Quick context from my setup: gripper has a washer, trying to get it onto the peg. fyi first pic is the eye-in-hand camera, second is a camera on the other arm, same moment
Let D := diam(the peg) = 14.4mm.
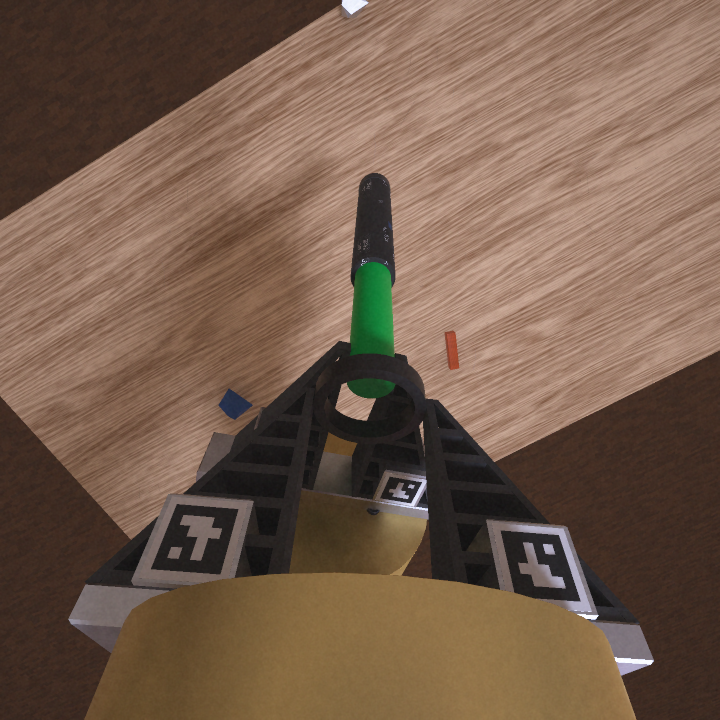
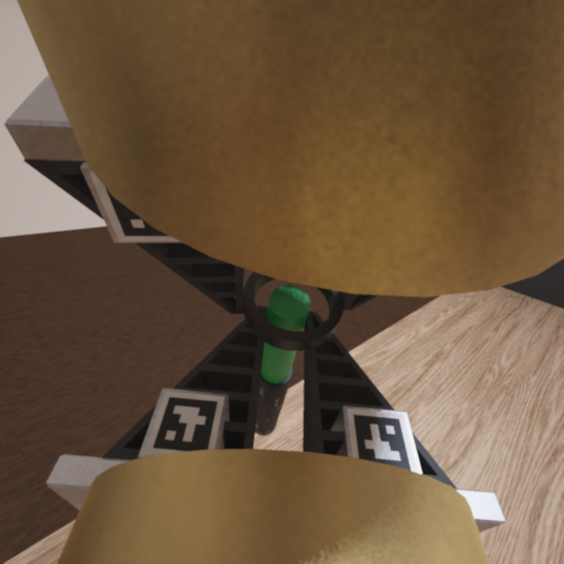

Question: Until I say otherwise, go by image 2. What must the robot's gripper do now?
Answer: It's lined up and straight, so slide it straight on.
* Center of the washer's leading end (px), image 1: [369, 393]
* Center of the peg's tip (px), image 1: [371, 382]
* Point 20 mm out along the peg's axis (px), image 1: [370, 437]
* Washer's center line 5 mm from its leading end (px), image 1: [369, 406]
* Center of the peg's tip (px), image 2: [289, 301]
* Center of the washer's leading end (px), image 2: [291, 307]
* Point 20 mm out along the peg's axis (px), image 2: [298, 263]
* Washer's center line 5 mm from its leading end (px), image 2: [293, 298]
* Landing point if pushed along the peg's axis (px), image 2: [290, 309]
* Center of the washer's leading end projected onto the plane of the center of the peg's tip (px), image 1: [369, 389]
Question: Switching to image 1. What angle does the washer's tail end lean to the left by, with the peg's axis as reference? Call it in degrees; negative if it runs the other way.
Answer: 0
